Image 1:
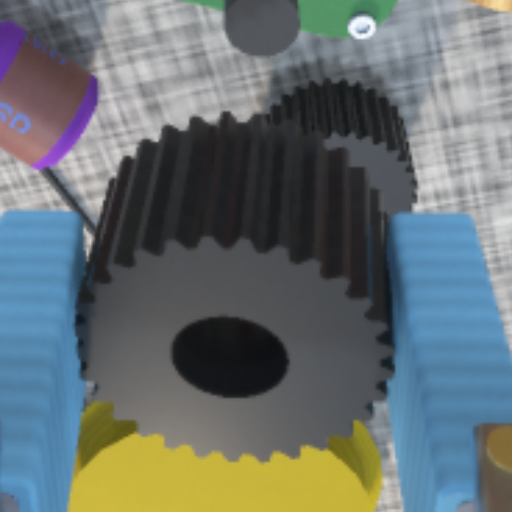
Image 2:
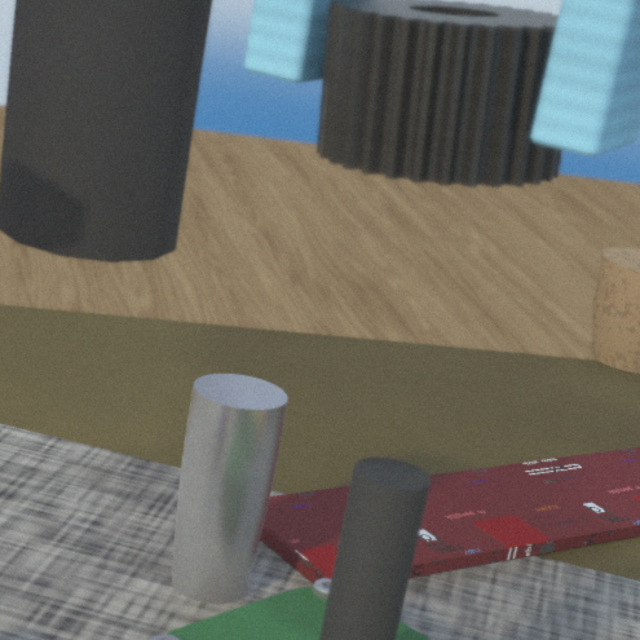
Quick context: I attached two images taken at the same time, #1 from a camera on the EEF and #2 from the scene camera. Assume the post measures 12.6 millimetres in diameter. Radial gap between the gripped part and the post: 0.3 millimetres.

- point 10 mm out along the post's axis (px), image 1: (263, 57)
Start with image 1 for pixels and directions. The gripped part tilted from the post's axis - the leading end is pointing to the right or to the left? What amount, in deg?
5° right
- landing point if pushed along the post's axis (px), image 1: (241, 24)
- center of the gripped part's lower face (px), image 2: (437, 161)
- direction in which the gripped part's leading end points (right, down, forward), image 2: [-0.07, 0.92, 0.39]
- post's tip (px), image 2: (392, 473)
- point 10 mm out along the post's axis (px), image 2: (404, 416)
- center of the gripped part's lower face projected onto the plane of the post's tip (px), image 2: (374, 466)
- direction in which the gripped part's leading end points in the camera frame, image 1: [0.12, -0.53, 0.84]
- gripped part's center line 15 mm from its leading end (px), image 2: (449, 56)
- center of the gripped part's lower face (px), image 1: (244, 225)
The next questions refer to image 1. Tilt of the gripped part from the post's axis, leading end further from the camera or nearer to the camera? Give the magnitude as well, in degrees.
1° nearer
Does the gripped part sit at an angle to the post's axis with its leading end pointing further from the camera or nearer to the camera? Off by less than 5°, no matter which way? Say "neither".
neither
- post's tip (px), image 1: (262, 24)
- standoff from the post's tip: 49.9 mm
